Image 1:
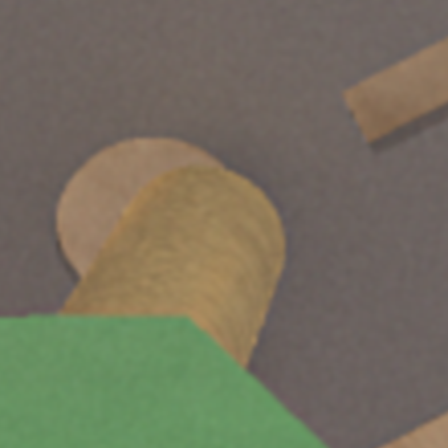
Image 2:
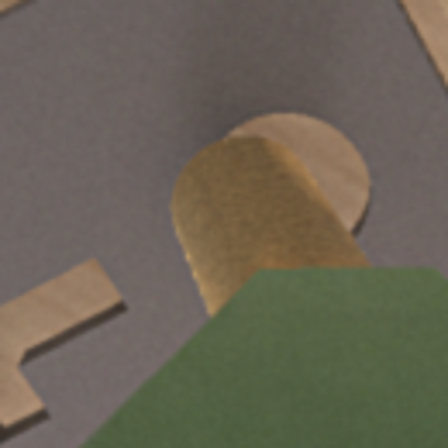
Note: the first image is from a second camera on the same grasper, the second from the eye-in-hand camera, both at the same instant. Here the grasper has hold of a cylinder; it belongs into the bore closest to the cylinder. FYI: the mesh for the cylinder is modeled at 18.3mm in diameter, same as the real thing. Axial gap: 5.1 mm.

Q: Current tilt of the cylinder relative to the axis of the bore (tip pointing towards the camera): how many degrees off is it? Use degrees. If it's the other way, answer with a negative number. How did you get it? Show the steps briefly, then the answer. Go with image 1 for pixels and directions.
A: Tip at (202, 245)
10 mm back along its center line: (188, 273)
If it were straight, that would be at (207, 273)
The difference has a component of 2.7 px towards the camera
At about 8.94 px/mm, that's 2.7 / 8.94 = 0.3 mm
Its tail end leans asin(0.3 / 10) = 2° that way, so its tip points away from the camera
=> -2
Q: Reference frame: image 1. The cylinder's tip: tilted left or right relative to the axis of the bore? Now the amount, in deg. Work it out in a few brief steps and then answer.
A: Tip at (202, 245)
10 mm back along its center line: (188, 273)
If it were straight, that would be at (207, 273)
The difference has a component of 18.6 px left
At about 9.49 px/mm, that's 18.6 / 9.49 = 2.0 mm
Its tail end leans asin(2.0 / 10) = 12° that way, so its tip points right
=> 12° right
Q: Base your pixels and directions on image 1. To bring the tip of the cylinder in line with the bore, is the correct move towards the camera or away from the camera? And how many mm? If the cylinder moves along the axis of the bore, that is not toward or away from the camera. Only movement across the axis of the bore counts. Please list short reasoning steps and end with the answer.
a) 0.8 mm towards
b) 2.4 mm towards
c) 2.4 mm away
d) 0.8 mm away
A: Image 1: tip at (202, 245), bore at (153, 230)
Image 2: tip at (244, 204), bore at (287, 193)
Let g be the gap along the axis, d the offset away from image 1's camera, and s the offset to the right in image 1
s ≈ 5.1 mm
In image 1 it looks 2.1 mm out along the axis: 0.3 g + 0.95 d - 0.03 s = 2.1
In image 2 it looks 1.9 mm out along the axis: 0.3 g - 0.93 d + 0.22 s = 1.9
Solving: g = 5.0 mm, d = 0.8 mm
=> a
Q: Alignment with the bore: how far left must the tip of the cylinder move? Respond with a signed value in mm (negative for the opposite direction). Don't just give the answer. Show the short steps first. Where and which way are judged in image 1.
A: Tip at (202, 245), bore at (153, 230)
Gap along the axis ≈ 5.1 mm
Pushed straight in, it lands at (200, 231)
Its miss has a component of 46.1 px right
Scale that way ≈ 8.99 px/mm
Offset = 46.1 / 8.99 = 5.1 mm
=> 5.1
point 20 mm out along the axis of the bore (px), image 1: (159, 288)
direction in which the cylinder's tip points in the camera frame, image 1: [0.03, -0.33, 0.94]
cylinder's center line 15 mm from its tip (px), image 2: (264, 241)
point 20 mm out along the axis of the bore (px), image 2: (283, 242)
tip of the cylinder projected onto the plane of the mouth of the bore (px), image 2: (246, 192)
